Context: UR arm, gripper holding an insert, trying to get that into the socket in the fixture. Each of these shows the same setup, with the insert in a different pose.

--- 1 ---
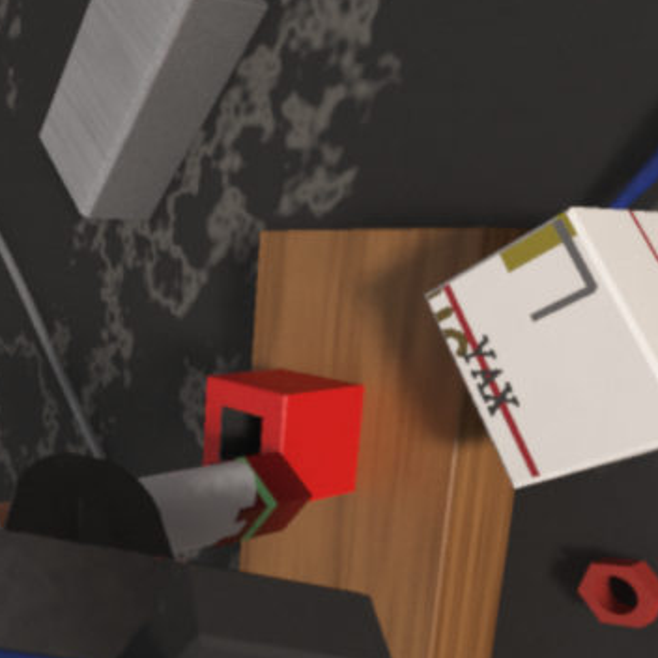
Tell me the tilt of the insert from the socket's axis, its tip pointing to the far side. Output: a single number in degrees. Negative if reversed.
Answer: 0

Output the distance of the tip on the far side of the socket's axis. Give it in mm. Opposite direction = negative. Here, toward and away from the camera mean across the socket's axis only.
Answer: -8.3

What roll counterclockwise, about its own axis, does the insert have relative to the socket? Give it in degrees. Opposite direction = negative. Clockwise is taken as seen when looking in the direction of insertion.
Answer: -35
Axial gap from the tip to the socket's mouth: 0.2 mm

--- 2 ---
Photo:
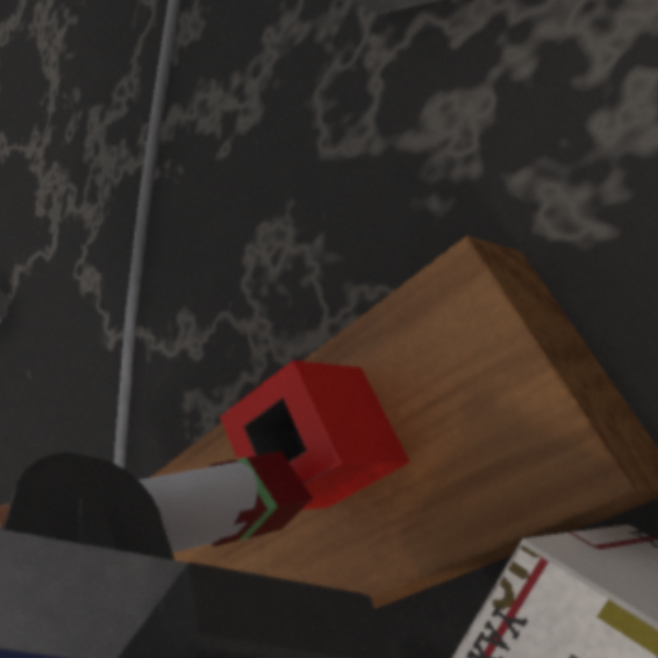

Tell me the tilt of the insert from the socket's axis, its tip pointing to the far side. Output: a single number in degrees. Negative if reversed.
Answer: -4

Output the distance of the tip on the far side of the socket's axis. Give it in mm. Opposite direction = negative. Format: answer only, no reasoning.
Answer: -4.1

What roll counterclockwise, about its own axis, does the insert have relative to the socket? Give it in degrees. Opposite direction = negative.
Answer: 10
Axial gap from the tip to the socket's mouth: 3.0 mm

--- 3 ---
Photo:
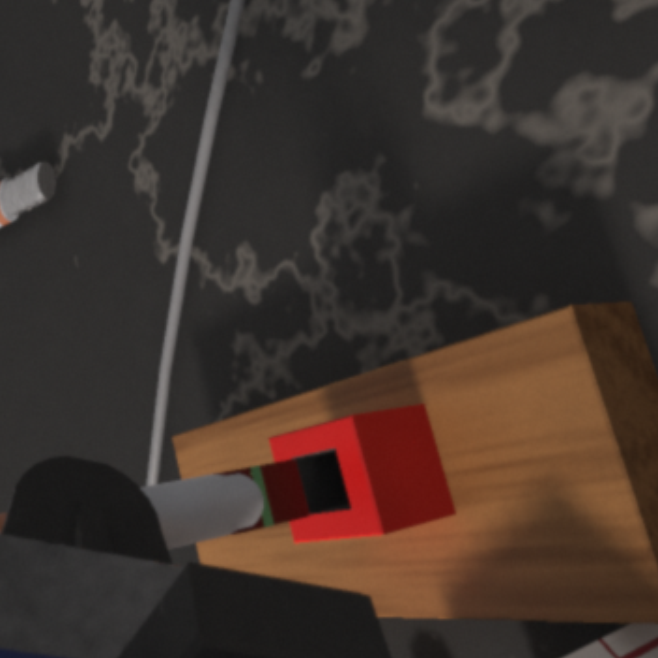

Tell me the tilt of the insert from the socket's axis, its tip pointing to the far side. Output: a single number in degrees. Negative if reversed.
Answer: 0

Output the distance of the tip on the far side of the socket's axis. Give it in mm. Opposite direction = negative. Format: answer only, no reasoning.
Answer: -0.1

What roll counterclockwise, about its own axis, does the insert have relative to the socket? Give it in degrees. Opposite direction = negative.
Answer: 0
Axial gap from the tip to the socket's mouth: 9.6 mm

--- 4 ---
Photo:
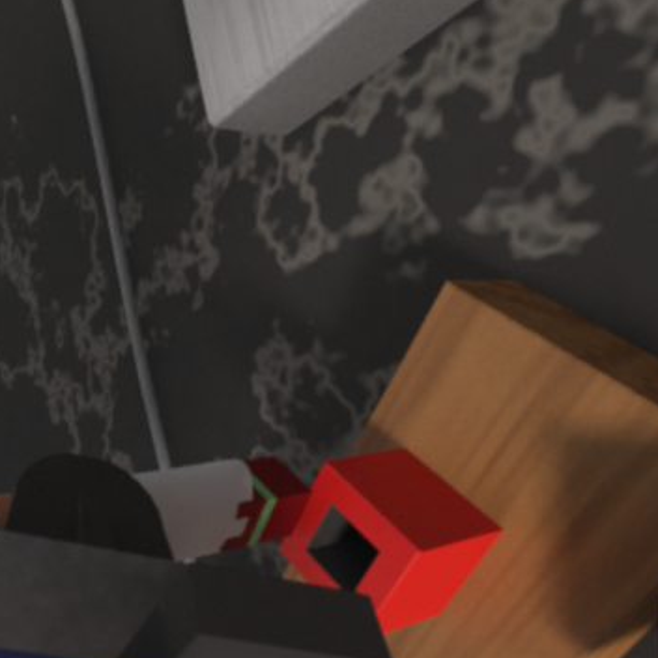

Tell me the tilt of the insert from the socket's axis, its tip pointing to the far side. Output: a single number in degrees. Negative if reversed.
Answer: 1

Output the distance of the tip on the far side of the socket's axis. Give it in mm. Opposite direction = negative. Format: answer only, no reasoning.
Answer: 8.2

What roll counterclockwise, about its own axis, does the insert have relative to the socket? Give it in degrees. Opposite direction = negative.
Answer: 3
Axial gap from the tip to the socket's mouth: 0.6 mm

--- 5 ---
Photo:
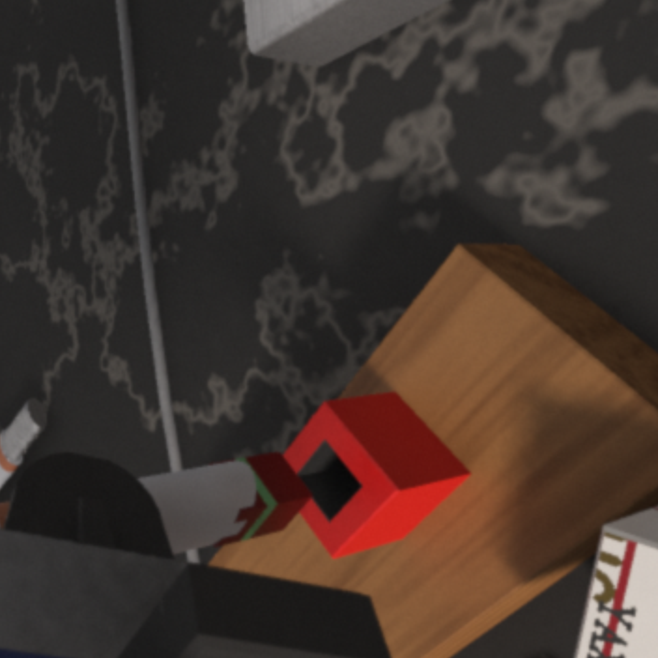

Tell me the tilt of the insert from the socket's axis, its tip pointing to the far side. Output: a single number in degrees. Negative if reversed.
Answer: 0

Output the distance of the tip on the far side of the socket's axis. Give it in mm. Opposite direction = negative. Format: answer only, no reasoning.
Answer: 0.0

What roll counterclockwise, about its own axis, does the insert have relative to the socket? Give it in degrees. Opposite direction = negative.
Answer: 0
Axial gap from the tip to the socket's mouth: 11.4 mm

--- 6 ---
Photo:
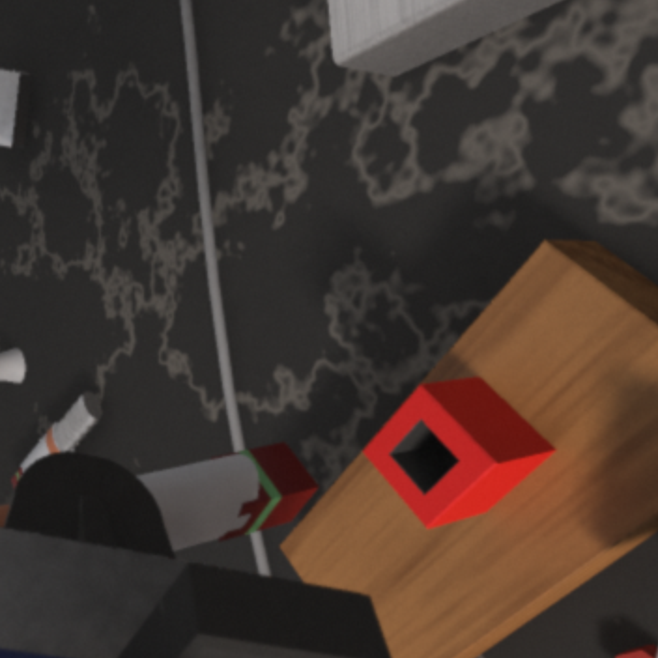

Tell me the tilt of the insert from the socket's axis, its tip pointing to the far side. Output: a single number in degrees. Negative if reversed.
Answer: -3

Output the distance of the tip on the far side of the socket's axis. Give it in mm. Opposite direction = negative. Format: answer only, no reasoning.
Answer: -1.2

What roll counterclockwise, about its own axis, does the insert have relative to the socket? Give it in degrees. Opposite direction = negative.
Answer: 0
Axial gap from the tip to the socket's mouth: 38.7 mm

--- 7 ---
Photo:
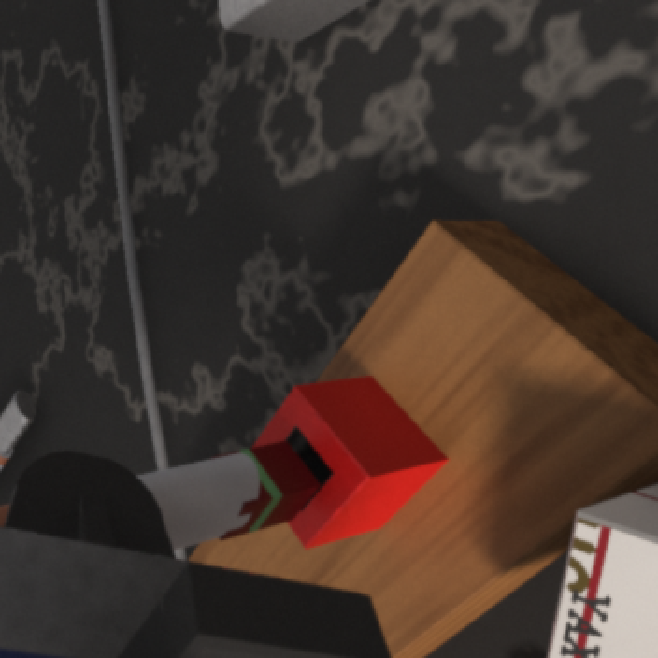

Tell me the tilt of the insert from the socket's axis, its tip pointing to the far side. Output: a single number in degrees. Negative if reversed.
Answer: -3

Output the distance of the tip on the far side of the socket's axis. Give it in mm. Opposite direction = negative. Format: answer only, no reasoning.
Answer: -0.9

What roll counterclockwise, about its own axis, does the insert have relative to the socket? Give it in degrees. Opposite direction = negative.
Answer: 0
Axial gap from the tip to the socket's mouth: 3.5 mm

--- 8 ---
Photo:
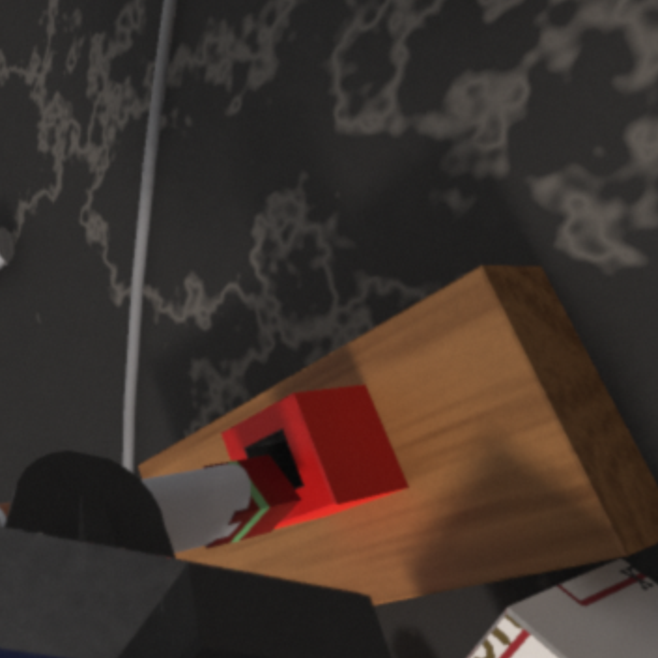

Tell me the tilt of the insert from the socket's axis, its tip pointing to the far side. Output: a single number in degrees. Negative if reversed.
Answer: 2

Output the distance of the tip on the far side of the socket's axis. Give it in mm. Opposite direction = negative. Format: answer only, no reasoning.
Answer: -1.5

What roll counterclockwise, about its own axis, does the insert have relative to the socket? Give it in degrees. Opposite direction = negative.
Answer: 20
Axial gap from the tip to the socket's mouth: 3.5 mm
